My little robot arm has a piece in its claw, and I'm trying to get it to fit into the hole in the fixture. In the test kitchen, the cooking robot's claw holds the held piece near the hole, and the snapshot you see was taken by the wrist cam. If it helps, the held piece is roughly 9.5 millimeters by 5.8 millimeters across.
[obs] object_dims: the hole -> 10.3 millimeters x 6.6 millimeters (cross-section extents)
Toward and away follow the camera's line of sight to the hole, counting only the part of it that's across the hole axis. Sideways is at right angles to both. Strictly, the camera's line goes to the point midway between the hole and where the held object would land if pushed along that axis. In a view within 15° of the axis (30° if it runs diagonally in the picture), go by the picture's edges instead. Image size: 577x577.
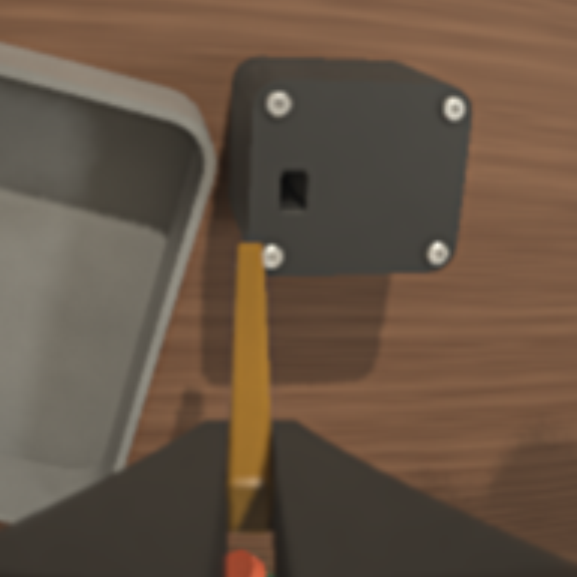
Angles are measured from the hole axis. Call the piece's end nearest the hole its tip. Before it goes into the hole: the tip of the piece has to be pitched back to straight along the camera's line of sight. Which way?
Toward the lens

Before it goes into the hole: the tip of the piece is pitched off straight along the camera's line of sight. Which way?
Away from the lens

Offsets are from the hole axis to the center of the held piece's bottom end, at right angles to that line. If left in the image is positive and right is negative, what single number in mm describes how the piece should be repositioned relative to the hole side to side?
-16 mm

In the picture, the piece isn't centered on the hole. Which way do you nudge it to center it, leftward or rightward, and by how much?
Rightward, 16 mm

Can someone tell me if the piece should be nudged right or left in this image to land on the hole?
It should be nudged right.

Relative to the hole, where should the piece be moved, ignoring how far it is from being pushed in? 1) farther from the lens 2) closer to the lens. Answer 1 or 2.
2

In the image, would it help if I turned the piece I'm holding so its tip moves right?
No
